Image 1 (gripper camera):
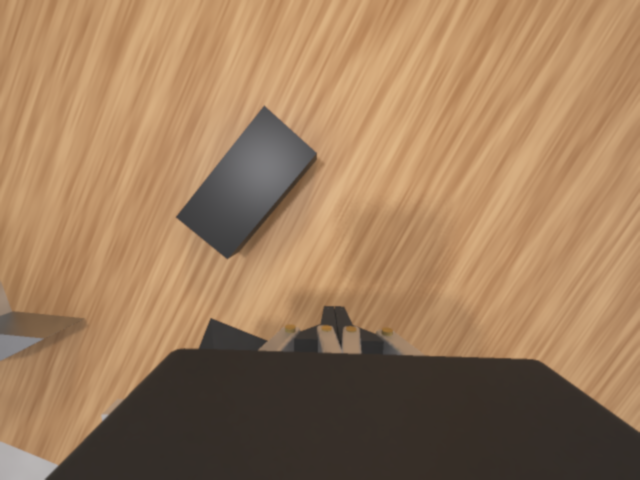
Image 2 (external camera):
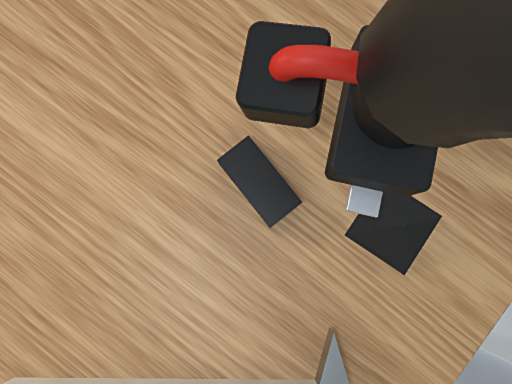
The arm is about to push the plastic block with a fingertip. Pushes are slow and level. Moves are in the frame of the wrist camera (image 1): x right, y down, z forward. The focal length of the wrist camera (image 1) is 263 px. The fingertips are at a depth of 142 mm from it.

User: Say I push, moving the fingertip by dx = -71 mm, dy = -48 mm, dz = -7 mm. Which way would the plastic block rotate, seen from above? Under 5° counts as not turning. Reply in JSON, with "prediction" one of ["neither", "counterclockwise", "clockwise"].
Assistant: {"prediction": "clockwise"}
